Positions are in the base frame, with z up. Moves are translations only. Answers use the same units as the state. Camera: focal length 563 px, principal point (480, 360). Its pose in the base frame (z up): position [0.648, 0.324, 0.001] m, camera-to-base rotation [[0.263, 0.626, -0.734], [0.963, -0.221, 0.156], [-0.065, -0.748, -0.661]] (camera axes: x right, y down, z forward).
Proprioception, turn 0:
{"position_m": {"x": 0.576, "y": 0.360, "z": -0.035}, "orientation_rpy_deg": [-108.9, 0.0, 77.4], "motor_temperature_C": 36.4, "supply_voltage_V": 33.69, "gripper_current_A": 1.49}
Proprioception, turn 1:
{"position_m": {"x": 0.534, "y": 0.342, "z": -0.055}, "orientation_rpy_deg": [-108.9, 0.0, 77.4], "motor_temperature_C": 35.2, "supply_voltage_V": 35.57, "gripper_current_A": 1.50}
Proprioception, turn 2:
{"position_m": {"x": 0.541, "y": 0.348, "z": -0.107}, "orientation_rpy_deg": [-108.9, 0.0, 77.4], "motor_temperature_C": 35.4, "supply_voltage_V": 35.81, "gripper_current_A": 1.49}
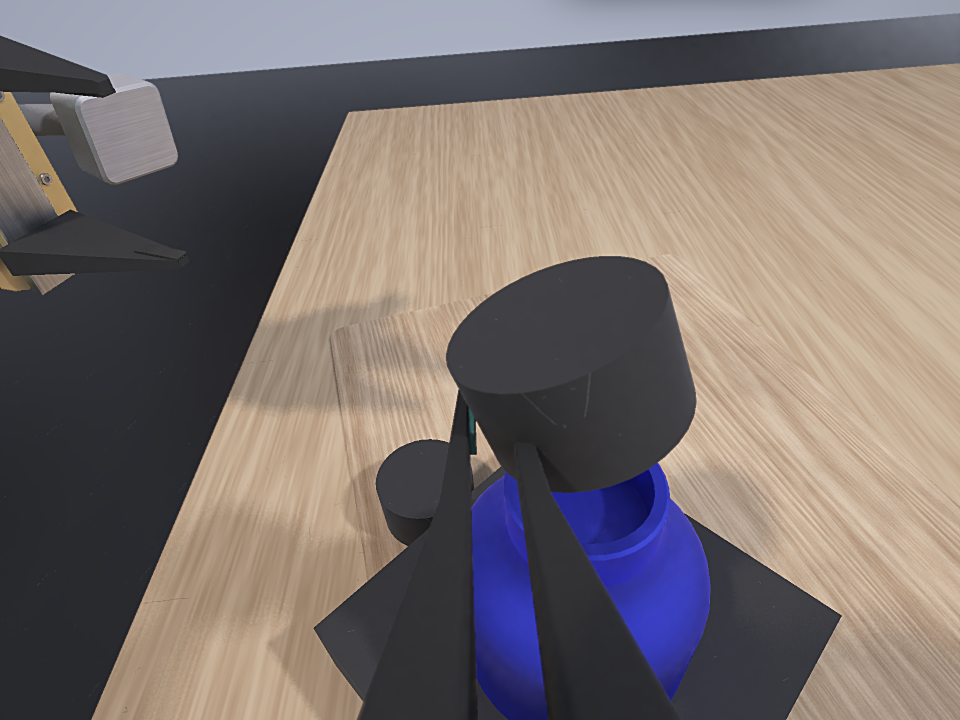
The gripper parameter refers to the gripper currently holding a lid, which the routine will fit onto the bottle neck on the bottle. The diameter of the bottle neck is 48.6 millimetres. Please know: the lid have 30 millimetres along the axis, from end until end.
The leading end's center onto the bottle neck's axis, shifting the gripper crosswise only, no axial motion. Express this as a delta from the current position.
{"x": -0.003, "y": 0.003, "z": 0.000}
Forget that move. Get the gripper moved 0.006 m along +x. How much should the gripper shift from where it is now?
{"x": 0.006, "y": 0.000, "z": 0.000}
